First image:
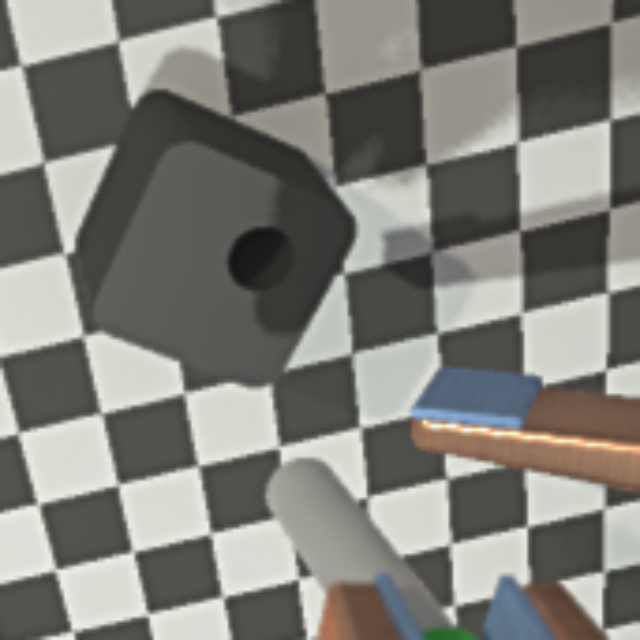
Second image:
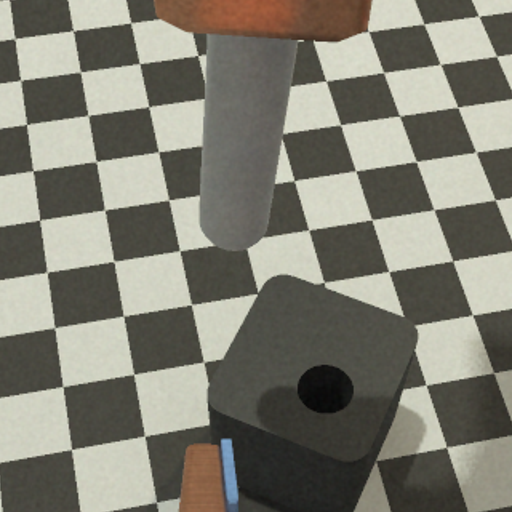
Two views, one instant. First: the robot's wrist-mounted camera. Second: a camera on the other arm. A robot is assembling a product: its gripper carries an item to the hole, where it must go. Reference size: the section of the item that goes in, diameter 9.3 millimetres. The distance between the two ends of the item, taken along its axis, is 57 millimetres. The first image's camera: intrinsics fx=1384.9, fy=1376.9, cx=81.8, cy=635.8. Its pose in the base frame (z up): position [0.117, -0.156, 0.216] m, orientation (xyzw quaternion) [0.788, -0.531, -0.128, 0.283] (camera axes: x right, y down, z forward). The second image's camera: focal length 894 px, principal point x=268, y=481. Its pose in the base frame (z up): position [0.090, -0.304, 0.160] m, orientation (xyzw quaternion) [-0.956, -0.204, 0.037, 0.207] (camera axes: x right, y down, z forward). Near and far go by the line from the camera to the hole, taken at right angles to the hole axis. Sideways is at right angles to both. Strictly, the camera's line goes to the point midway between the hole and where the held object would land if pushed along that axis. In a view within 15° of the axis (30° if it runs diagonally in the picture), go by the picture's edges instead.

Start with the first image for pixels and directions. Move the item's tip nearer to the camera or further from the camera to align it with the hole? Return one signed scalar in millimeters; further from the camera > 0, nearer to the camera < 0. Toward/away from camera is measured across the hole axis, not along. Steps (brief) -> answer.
The first image: leading end at x=299, y=487, hole at x=260, y=259
The second image: leading end at x=233, y=224, hole at x=325, y=389
Let g be the gap along the axis, d the offset away from the first image's camera, and s the offset to the right in the first image
s ≈ -9.1 mm
In the first image it looks 27.2 mm out along the axis: 0.41 g + 0.91 d + 0.05 s = 27.2
In the second image it looks 20.1 mm out along the axis: 0.51 g - 0.52 d - 0.69 s = 20.1
Solving: g = 39.8 mm, d = 12.5 mm
Final answer: -12.5
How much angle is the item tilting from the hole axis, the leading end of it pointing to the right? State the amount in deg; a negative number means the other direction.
-6
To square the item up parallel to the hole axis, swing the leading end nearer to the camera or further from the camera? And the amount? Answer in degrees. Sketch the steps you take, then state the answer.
If it were straight, the item would be seen about 33° from end-on
It's seen about 30° from end-on
Its tail end leans 33 - 30 = 3° nearer to the camera, so its leading end points further from the camera
Final answer: 3° nearer
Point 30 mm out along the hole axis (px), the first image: x=308, y=343
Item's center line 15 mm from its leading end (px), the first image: x=336, y=539
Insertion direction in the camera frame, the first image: [-0.10, -0.58, 0.81]
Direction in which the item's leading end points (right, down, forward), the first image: [-0.16, -0.50, 0.85]
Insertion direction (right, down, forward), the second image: [-0.01, 0.41, 0.91]
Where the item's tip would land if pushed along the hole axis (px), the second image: x=238, y=378
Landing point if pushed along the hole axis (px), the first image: x=239, y=357
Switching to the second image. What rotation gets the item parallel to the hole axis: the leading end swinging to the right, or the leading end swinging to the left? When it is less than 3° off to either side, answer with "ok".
Right
